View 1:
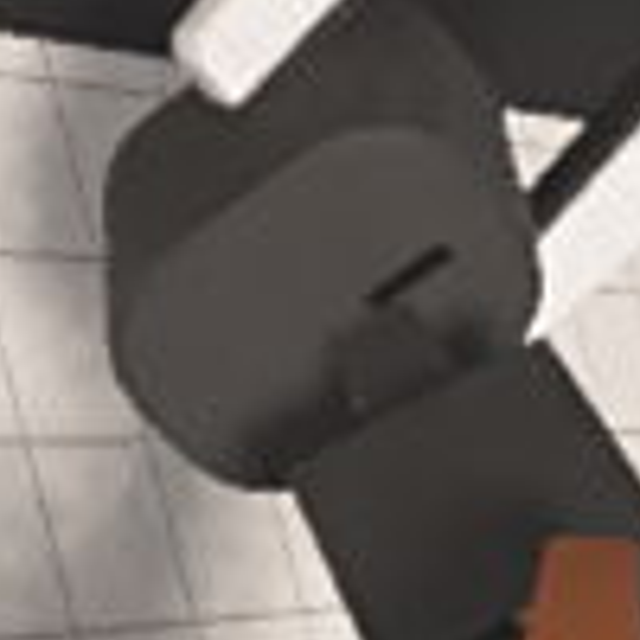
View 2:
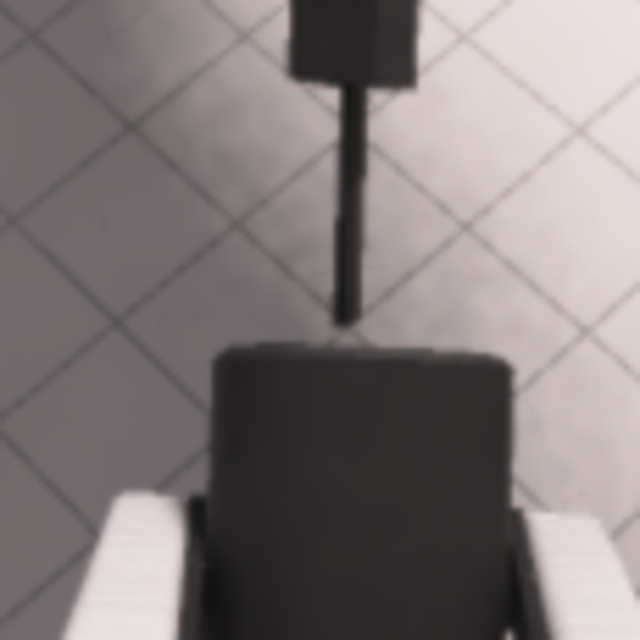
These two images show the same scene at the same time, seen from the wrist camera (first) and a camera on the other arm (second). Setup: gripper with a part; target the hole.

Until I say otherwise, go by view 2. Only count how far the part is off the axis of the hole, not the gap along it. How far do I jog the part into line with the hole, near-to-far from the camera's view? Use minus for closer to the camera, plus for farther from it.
-4 mm

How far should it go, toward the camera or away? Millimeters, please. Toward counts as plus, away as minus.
+4 mm

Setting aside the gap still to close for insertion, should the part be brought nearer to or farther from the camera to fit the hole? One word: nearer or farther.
nearer

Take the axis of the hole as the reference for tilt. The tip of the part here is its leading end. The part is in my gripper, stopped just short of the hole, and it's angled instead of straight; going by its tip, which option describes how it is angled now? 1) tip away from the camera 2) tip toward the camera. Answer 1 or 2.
1

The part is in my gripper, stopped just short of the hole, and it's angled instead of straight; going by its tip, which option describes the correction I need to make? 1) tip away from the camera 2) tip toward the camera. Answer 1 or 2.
2

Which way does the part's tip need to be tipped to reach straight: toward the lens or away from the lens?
Toward the lens, by 10°.
